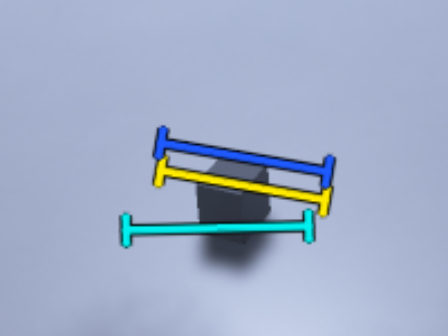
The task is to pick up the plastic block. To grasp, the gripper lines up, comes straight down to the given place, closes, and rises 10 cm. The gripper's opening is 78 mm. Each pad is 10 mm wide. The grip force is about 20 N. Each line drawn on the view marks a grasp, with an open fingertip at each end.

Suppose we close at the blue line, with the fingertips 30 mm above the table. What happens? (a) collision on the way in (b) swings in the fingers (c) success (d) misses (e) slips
d
